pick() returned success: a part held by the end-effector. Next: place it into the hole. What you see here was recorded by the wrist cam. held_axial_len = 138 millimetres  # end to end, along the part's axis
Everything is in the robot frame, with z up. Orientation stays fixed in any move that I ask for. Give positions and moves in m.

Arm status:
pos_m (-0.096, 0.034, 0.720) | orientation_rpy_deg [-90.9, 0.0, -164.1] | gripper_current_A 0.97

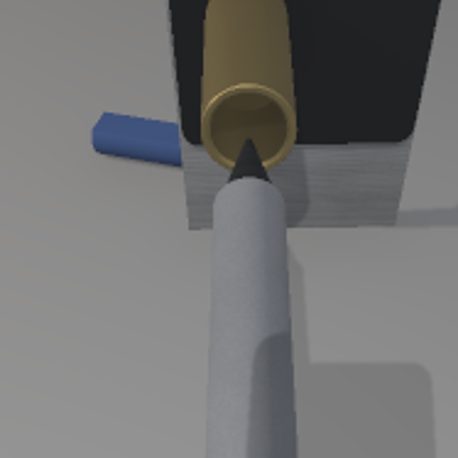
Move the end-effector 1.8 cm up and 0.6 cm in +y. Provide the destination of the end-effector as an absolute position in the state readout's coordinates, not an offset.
(-0.096, 0.040, 0.738)
